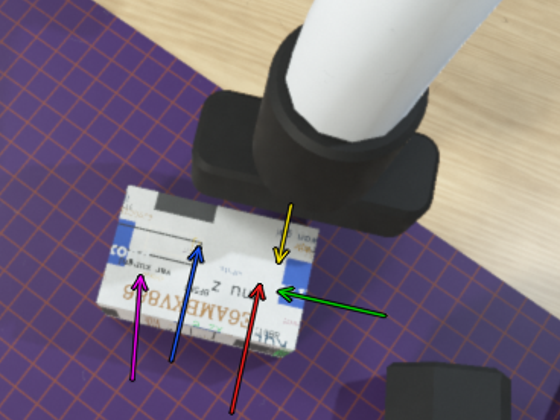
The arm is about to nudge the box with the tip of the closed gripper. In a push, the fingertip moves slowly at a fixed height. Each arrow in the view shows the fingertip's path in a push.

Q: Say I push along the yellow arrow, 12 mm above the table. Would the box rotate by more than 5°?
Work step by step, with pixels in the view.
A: The push goes from (291, 204) to (278, 261).
In the view, it goes mostly down.
The center of mass is at (207, 274).
The push's line passes right of the center of mass.
Pushing down, right of the center of mass, turns it clockwise.
Answer: Yes
